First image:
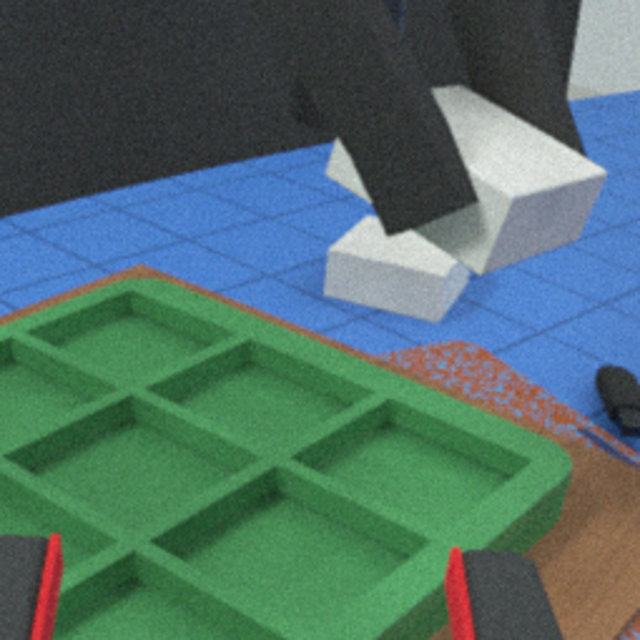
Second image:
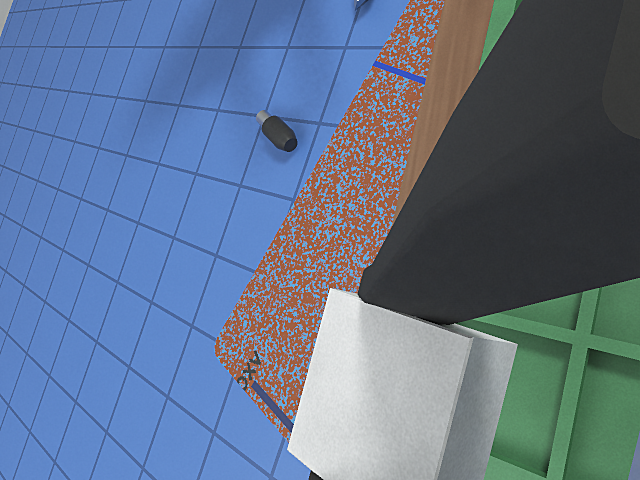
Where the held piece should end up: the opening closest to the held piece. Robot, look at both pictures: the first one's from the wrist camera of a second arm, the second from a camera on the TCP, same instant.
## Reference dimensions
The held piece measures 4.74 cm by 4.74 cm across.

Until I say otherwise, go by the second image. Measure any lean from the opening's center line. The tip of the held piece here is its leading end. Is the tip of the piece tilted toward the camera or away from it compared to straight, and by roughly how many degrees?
Toward the camera, 12.3°

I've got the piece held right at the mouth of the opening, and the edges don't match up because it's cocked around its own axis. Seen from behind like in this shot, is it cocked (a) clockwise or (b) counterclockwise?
a

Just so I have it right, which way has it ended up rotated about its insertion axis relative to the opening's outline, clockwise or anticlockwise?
Clockwise

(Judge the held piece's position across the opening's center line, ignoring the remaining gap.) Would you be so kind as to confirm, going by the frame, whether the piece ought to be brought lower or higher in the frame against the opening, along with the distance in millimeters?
Higher, 1.1 mm

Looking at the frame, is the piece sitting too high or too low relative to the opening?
Too low

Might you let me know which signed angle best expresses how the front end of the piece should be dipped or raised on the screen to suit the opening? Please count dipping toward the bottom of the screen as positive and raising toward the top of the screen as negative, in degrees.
-4.3°
